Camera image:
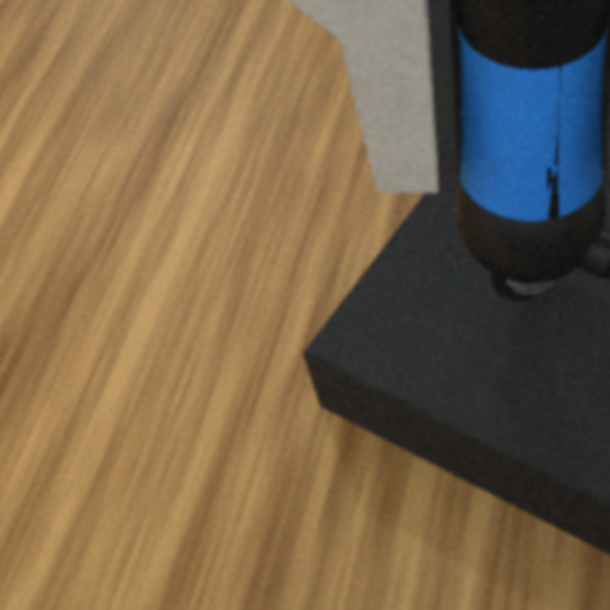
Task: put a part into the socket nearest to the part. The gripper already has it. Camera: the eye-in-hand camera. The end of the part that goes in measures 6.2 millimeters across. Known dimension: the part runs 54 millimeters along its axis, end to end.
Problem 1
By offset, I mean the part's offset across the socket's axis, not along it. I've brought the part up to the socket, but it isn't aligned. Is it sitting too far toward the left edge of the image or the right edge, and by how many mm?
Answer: The right edge, 1.5 mm

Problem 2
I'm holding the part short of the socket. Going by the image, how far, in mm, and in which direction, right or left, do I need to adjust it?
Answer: 1.5 mm, left
